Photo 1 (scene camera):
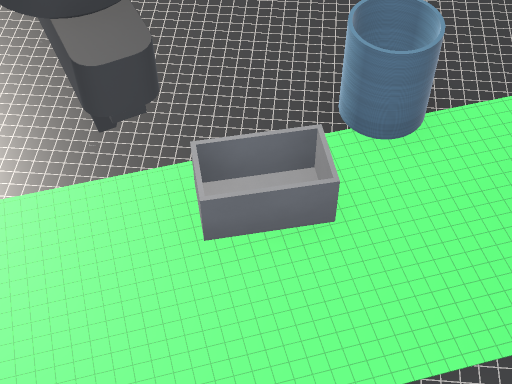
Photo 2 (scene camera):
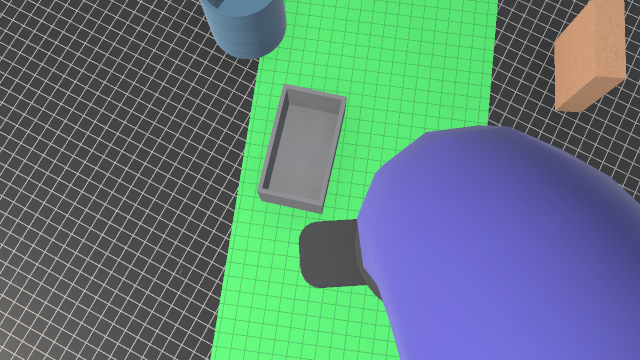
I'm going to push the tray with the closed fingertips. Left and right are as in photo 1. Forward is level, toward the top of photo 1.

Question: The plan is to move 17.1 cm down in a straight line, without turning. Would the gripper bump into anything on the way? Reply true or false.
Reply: false
